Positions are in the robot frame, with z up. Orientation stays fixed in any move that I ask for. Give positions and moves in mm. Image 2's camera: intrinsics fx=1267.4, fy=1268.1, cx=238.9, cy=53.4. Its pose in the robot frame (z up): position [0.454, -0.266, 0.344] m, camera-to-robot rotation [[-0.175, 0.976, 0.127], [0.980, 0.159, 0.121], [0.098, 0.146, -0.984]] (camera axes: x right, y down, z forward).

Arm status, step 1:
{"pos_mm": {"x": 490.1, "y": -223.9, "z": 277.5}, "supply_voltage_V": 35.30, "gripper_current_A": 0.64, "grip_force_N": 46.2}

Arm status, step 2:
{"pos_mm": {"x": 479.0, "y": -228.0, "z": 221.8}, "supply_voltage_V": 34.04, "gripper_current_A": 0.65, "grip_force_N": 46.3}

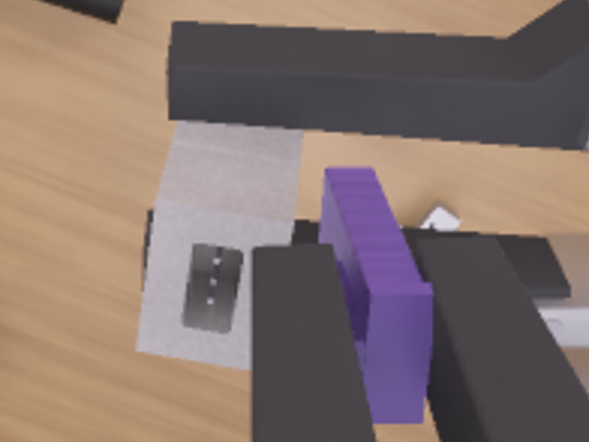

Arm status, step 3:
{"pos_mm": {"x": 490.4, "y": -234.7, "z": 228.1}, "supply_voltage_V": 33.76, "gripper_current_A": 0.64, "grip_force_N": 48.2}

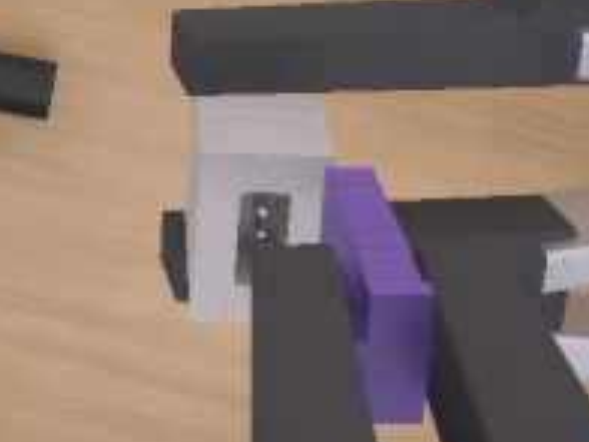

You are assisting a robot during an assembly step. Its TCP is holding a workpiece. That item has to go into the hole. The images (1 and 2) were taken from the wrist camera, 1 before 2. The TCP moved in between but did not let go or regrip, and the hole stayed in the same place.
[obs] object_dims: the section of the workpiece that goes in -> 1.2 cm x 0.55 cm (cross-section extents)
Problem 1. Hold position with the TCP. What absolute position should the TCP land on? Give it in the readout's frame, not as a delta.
{"x": 490.4, "y": -234.7, "z": 228.1}

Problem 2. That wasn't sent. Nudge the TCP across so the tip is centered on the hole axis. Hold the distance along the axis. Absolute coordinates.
{"x": 500.1, "y": -241.1, "z": 226.2}

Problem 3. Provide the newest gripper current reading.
0.64 A

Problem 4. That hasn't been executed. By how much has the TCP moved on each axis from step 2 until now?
{"x": 11.4, "y": -6.7, "z": 6.3}
